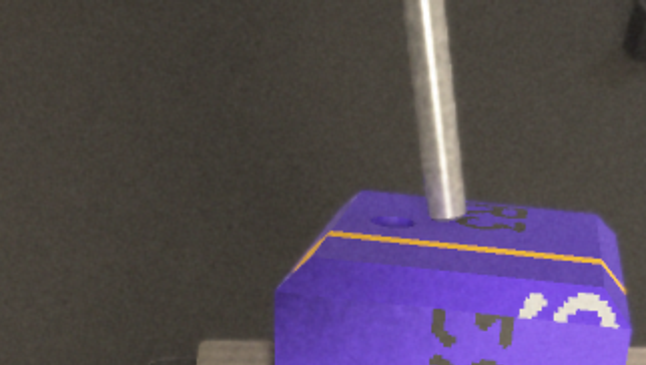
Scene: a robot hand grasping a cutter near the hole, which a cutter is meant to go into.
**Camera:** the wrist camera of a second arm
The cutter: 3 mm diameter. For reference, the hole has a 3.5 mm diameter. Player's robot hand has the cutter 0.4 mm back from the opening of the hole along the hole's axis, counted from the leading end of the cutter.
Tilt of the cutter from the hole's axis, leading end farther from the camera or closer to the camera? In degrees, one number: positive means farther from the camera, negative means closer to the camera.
1
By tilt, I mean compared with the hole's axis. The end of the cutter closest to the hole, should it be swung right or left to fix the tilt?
It should be swung left.
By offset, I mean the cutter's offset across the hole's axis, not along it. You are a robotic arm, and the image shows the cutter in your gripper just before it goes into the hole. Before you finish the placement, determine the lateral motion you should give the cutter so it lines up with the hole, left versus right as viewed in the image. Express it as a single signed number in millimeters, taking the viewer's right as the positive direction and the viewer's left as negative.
-4 mm
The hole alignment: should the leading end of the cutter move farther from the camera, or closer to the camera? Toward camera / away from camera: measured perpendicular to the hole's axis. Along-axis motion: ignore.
closer
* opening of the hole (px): (393, 222)
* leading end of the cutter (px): (447, 217)
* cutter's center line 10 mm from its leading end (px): (432, 81)
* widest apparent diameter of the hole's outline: 46 px
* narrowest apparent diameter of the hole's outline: 11 px
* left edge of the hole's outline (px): (370, 220)
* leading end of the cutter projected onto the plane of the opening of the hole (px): (447, 222)
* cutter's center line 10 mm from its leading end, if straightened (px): (457, 80)
